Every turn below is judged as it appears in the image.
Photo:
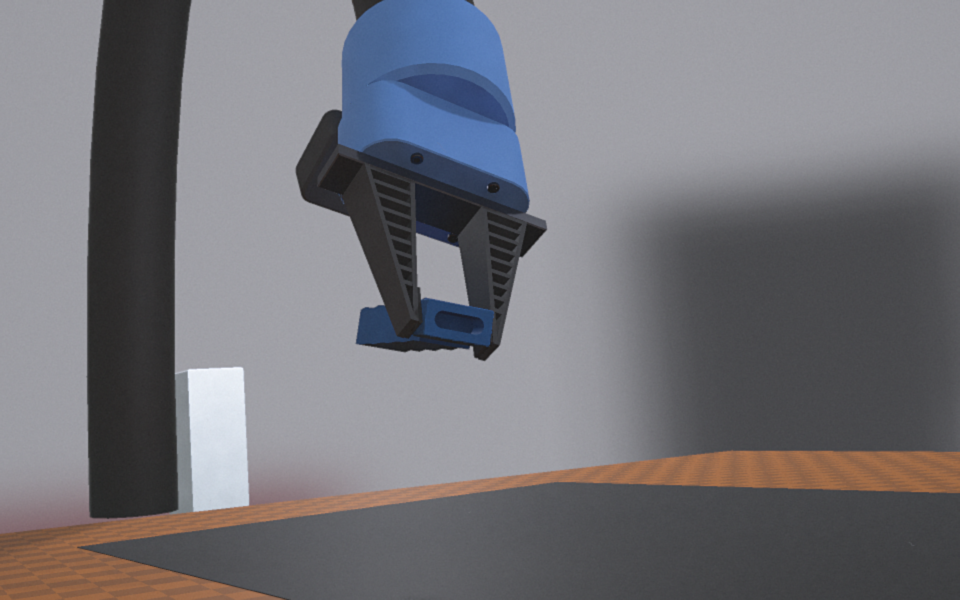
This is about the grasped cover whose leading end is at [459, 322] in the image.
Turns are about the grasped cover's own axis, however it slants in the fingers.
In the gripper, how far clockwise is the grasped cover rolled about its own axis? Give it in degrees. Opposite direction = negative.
-5.4
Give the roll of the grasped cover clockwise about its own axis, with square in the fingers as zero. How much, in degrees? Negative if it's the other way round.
-5.4
